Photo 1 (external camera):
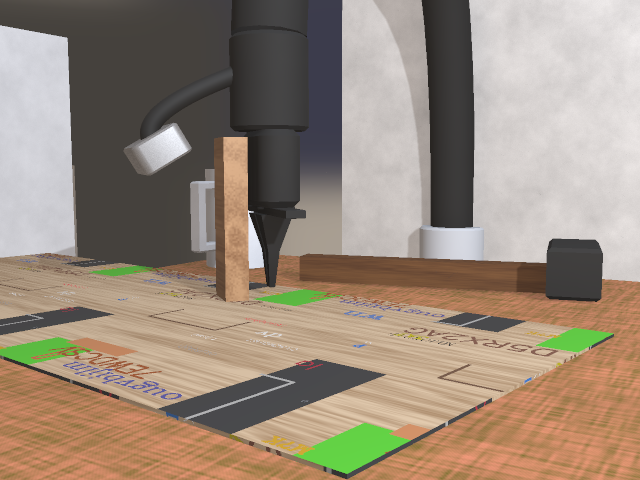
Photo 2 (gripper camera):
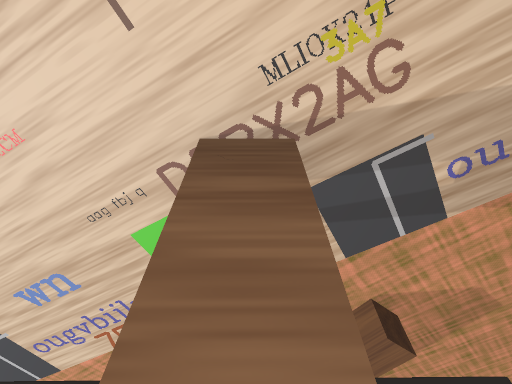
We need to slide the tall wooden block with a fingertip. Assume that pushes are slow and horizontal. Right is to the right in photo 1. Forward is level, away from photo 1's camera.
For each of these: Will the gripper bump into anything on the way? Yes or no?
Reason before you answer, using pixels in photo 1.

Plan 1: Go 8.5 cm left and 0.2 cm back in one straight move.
Path of the gripper's tip: (270, 286) to (163, 287)
Height above the table: 0.7 cm to 0.7 cm
After 0.6 cm, the body of the gripper hits the tall wooden block at (236, 139).
Answer: Yes
